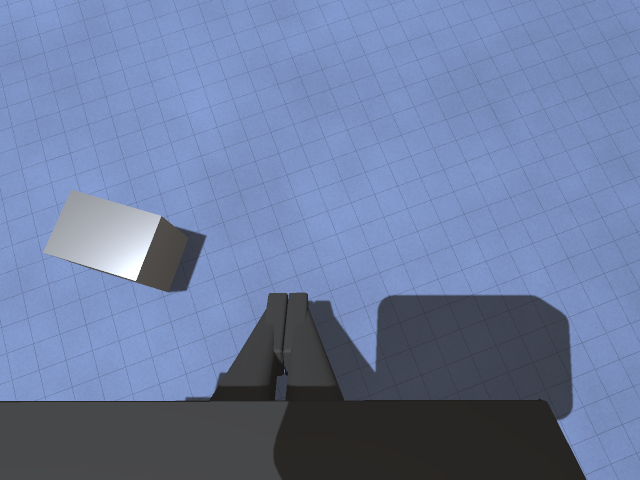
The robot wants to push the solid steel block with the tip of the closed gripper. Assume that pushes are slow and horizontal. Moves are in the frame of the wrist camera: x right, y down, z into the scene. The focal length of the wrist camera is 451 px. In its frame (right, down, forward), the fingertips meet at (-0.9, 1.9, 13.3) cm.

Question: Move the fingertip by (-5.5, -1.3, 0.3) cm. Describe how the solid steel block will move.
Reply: It slides, and turns clockwise by about 35° (seen from above).
